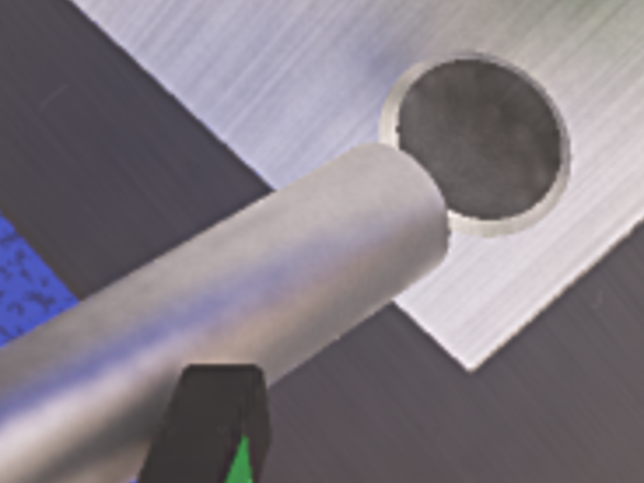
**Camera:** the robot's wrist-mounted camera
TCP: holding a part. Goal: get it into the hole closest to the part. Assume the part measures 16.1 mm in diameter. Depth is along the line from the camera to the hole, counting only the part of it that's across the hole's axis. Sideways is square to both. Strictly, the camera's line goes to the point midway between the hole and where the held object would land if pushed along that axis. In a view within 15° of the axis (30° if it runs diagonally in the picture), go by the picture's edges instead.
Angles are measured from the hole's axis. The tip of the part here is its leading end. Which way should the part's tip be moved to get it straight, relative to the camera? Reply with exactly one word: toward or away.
away

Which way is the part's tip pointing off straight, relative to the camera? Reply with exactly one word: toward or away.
toward

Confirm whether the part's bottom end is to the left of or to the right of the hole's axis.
left

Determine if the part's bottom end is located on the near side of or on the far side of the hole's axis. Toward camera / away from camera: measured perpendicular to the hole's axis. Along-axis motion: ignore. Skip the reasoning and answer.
far side

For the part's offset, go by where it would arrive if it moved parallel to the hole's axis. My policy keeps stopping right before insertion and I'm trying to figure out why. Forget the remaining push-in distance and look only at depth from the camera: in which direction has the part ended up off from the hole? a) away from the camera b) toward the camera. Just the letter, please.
a

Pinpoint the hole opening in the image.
(474, 146)

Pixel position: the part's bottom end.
(391, 210)

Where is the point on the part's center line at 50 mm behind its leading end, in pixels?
(20, 444)

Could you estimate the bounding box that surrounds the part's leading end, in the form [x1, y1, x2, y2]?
[335, 142, 450, 276]

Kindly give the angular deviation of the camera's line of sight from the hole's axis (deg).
29 deg

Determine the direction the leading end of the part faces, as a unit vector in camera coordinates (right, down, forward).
[0.54, -0.41, 0.73]

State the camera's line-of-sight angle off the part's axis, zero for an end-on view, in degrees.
48 deg

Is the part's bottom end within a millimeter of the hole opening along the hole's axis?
no

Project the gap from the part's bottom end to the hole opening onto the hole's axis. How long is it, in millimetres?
10.5 mm

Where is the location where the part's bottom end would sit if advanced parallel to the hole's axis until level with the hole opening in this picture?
(424, 172)

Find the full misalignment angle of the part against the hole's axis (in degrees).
19 deg
